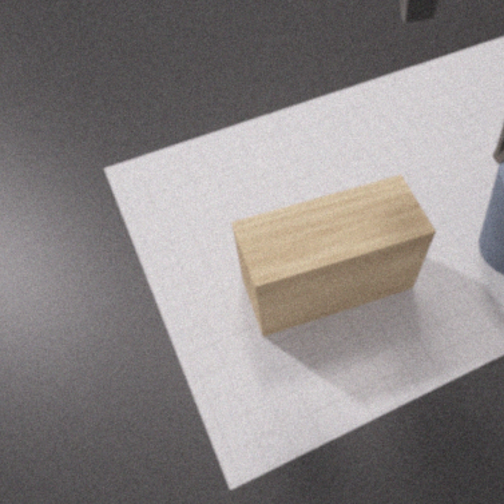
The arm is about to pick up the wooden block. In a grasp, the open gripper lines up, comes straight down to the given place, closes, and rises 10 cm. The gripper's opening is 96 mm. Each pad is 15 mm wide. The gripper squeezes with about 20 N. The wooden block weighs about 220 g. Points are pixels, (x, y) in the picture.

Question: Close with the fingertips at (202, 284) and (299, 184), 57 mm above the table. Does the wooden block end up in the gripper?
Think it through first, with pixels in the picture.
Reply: Way in: clear.
The fingers overlap it by 10 mm from their tips.
They meet a corner or a slope.
That's too steep for friction to hold.
Answer: No
